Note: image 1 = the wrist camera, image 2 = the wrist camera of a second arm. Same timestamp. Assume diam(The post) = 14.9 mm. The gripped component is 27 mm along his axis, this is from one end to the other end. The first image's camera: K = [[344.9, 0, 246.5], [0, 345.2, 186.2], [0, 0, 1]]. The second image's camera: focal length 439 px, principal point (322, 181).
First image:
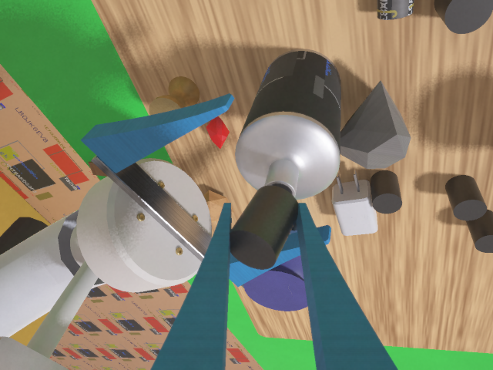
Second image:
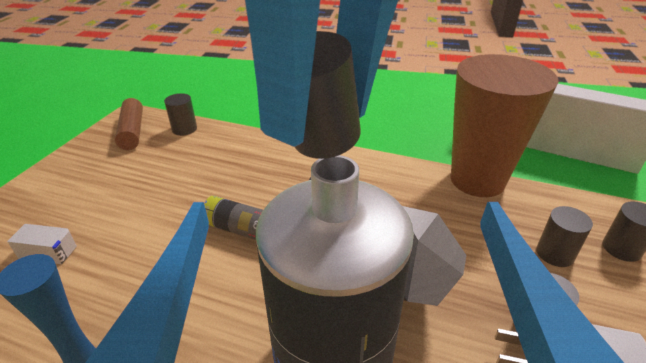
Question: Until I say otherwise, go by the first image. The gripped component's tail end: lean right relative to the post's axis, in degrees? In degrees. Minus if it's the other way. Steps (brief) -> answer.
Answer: Leading end at (276, 204)
20 mm back along its center line: (258, 236)
If it were straight, that would be at (269, 239)
The difference has a component of 11.7 px left
At about 2.6 px/mm, that's 11.7 / 2.6 = 4.5 mm
Its tail end leans asin(4.5 / 20) = 13° that way, so its leading end points right
Answer: -13
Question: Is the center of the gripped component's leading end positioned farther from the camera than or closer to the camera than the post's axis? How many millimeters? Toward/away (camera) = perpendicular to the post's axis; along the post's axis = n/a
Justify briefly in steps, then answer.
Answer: The first image: leading end at (276, 204), post at (279, 193)
The second image: leading end at (326, 134), post at (335, 168)
Let g be the gap along the axis, d the offset away from the first image's camera, and s the offset to the right in the first image
s ≈ 0.0 mm
In the first image it looks 4.7 mm out along the axis: 0.68 g + 0.74 d = 4.7
In the second image it looks 10.0 mm out along the axis: 0.8 g - 0.38 d + 0.46 s = 10.0
Solving: g = 10.8 mm, d = -3.6 mm
Answer: 3.6 mm closer
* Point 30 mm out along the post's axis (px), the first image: (268, 244)
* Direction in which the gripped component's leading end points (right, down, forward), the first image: [0.42, -0.59, 0.68]
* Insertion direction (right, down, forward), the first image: [0.21, -0.65, 0.73]
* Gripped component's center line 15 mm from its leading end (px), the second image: (318, 93)
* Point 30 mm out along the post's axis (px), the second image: (336, 76)
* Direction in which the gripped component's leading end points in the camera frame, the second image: [0.15, 0.65, 0.74]
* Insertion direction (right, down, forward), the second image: [0.01, 0.78, 0.62]
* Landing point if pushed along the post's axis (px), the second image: (326, 163)
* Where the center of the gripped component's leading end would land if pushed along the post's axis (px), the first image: (280, 187)
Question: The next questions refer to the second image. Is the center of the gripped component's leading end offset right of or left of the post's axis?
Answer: Left
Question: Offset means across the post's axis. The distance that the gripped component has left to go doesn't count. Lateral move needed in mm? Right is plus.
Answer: 2.7 mm
